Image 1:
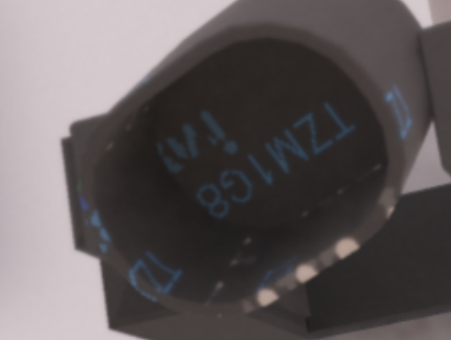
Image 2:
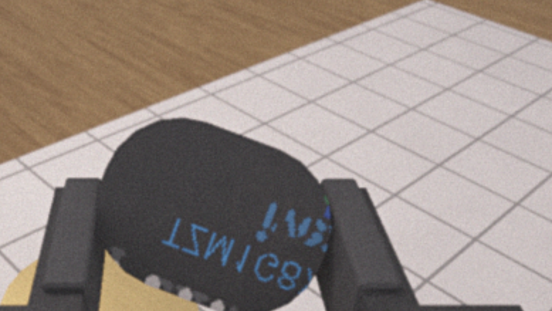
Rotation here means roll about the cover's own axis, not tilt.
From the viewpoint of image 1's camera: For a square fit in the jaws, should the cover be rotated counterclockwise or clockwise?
clockwise

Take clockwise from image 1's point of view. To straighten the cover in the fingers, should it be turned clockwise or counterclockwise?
clockwise

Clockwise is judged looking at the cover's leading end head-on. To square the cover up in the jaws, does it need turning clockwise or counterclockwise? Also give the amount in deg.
20.4° clockwise

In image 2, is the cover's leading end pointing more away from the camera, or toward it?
away
